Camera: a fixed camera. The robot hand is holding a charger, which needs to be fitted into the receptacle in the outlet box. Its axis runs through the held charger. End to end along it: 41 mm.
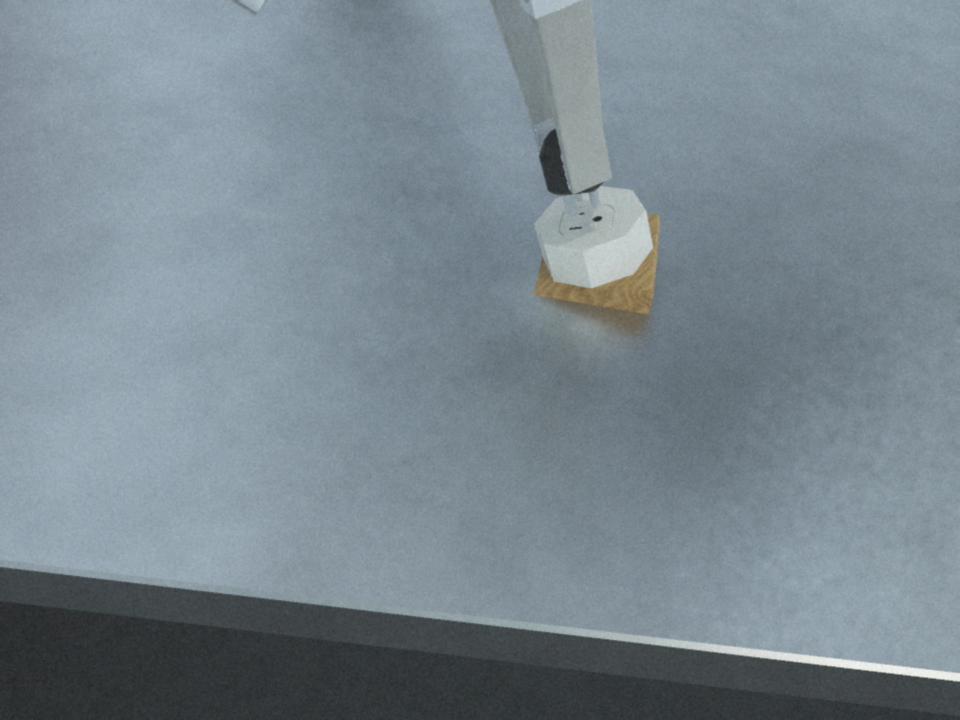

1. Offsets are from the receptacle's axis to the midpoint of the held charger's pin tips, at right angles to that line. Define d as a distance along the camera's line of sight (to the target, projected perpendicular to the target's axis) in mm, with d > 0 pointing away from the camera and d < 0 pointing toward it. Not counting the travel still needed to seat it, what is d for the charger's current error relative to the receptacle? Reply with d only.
-3.6
